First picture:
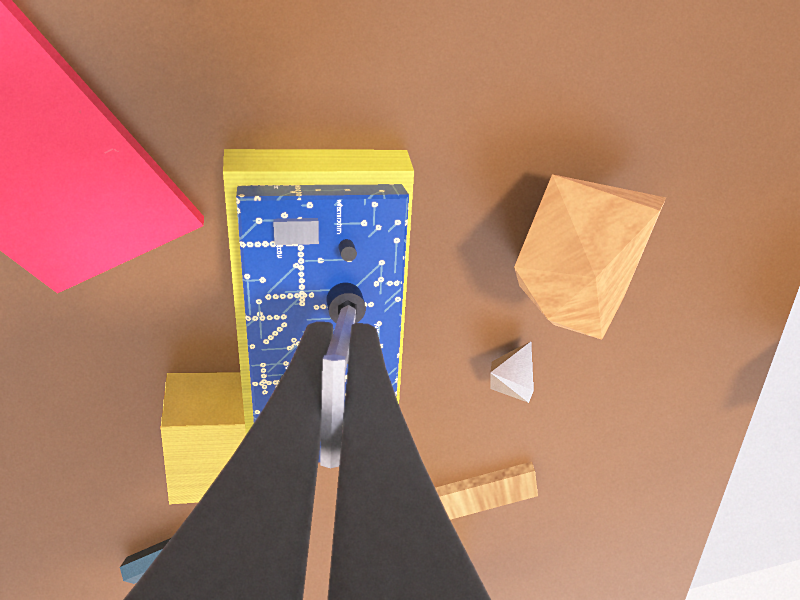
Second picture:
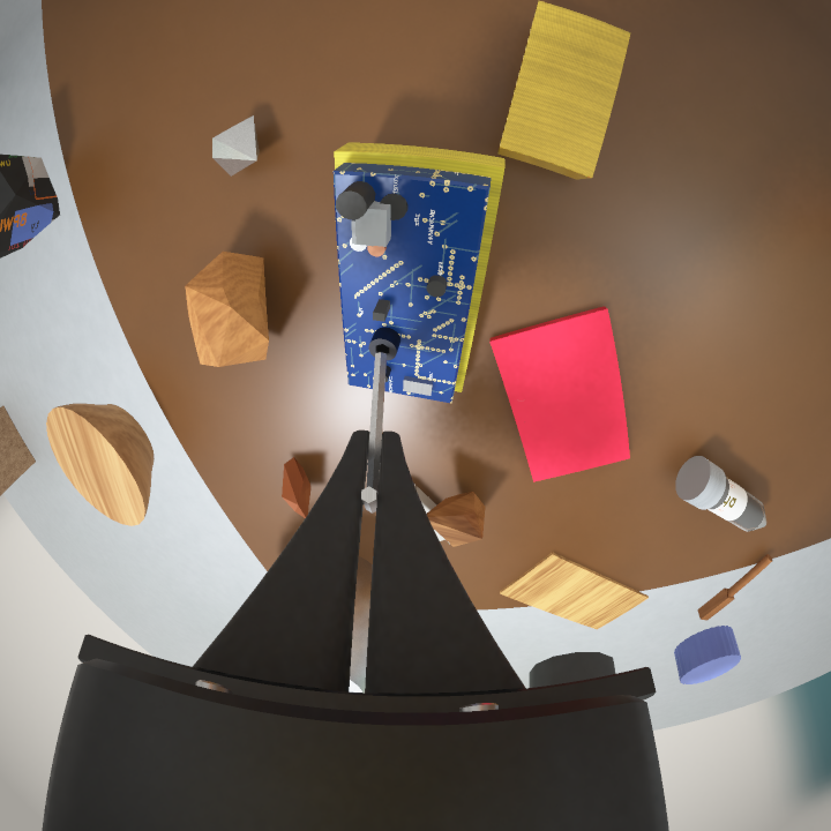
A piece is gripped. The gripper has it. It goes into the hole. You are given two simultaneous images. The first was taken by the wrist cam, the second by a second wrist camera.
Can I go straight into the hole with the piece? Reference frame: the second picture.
No. Swing the piece's tail end 14° left and 15° closer to the camera, pivoting on its leading end. Then guide it straight in.
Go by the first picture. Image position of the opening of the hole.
(347, 309)
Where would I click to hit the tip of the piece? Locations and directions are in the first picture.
(348, 313)
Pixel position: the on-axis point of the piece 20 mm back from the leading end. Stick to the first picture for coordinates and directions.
(343, 333)
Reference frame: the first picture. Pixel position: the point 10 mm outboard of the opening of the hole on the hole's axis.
(353, 331)
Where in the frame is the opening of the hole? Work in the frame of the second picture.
(382, 350)
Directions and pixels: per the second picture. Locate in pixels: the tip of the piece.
(381, 354)
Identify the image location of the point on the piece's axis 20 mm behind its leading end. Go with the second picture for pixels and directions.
(377, 417)
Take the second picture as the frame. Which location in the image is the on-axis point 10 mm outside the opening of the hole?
(374, 372)
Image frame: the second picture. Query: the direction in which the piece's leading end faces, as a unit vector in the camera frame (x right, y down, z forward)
[0.02, -0.93, 0.36]
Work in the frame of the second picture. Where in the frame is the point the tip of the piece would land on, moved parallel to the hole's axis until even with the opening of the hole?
(382, 350)
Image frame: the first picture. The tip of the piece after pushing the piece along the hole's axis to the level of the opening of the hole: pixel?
(347, 309)
